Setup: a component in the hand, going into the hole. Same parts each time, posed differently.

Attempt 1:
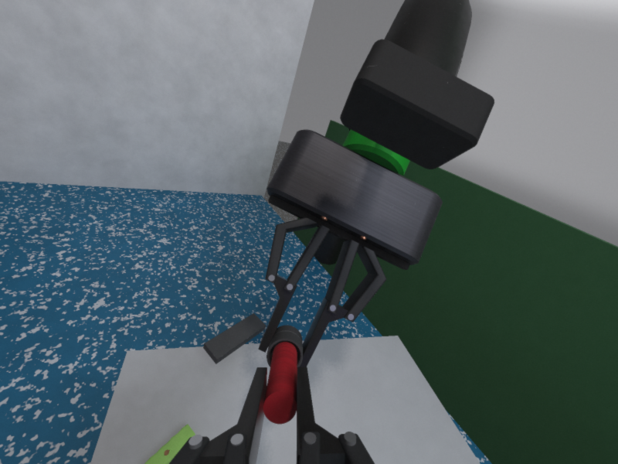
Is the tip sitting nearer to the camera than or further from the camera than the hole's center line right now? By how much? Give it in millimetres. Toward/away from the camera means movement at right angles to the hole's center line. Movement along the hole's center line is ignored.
2.0 mm nearer

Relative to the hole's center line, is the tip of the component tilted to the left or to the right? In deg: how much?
0°
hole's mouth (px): (284, 356)
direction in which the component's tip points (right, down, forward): [-0.04, -0.04, 1.00]

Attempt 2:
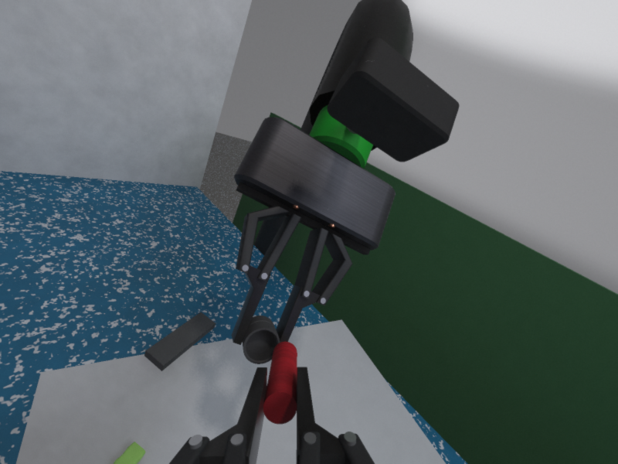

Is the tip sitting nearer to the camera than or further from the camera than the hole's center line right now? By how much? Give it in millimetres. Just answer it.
10.3 mm further

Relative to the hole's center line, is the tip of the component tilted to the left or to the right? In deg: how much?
14° right
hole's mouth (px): (261, 346)
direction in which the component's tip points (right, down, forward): [-0.03, -0.05, 1.00]

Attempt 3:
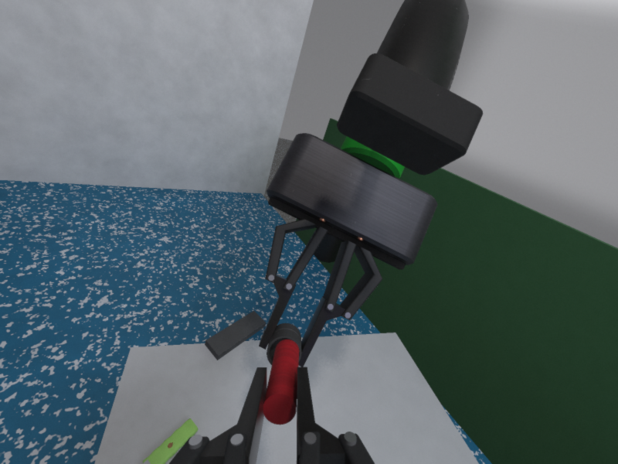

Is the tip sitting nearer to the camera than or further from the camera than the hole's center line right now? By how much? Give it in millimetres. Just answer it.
6.0 mm nearer

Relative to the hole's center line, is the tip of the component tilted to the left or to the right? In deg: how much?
2° right
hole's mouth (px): (284, 353)
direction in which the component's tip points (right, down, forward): [0.00, -0.10, 1.00]
